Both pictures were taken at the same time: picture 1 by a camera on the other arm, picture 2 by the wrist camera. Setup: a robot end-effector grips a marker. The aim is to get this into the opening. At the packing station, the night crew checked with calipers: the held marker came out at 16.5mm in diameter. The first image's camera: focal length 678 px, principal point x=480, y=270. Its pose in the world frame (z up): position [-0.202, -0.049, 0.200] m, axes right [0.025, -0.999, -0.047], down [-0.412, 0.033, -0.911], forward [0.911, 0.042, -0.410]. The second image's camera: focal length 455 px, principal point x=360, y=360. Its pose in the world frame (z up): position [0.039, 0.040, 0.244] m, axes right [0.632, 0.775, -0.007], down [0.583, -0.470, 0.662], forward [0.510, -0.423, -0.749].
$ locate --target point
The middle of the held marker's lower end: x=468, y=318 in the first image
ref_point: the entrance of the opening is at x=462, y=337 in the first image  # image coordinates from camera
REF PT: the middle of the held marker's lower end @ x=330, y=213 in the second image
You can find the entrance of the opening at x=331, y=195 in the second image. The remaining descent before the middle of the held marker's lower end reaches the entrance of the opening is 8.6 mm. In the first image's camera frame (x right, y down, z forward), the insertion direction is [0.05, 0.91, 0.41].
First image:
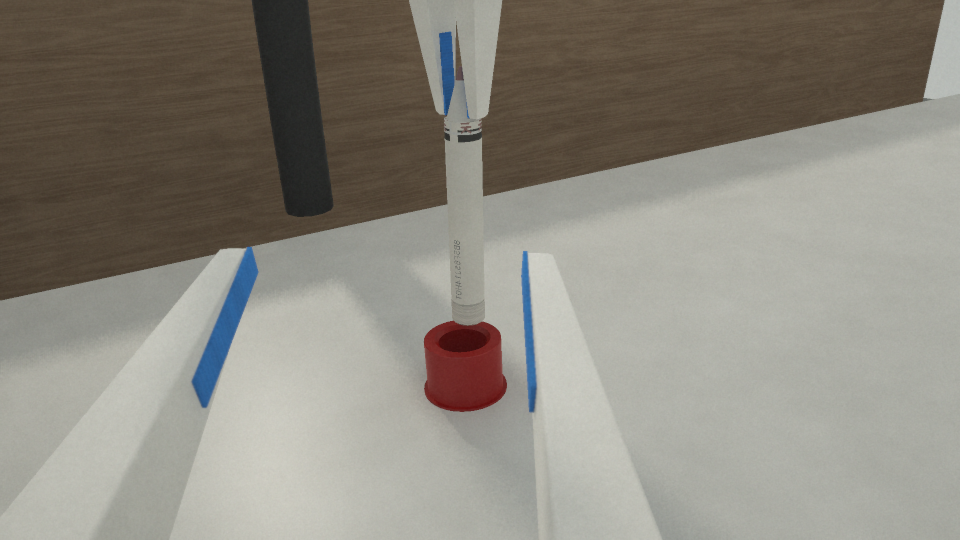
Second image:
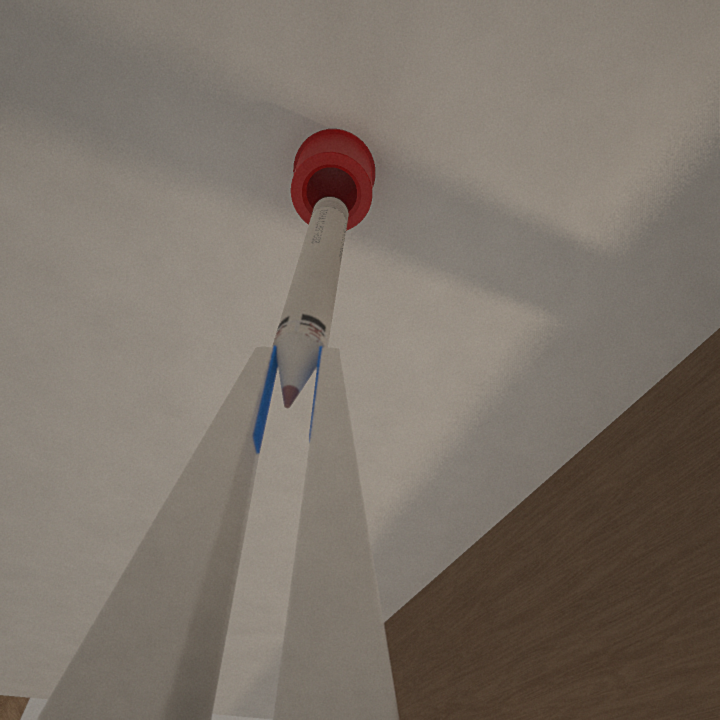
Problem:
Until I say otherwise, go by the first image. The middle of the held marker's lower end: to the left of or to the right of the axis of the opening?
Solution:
right
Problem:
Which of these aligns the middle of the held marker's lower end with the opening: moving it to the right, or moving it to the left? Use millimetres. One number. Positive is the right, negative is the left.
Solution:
-4
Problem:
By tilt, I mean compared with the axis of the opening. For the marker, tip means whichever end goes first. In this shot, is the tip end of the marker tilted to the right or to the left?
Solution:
It's tilted to the left.
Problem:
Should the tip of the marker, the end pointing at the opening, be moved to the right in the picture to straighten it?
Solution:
Yes
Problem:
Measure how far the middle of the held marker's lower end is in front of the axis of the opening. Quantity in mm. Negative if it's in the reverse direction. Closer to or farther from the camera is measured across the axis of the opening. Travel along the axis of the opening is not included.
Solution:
-4
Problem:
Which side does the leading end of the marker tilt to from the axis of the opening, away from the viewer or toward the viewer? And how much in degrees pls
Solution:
away, 1.7°
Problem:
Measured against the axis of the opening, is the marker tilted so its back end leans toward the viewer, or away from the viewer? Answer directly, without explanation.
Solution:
toward
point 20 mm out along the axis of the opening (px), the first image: x=460, y=302
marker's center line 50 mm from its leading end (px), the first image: x=465, y=226
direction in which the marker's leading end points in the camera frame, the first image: [0.02, 0.90, 0.44]
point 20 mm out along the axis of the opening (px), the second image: x=329, y=212
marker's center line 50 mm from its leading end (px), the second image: x=318, y=267
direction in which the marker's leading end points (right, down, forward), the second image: [0.05, -0.66, 0.75]
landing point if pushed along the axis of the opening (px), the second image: x=331, y=206
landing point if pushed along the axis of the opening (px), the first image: x=469, y=333
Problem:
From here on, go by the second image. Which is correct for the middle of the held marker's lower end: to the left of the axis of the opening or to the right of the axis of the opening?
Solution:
right
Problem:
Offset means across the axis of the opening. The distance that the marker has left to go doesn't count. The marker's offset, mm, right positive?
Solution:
1 mm
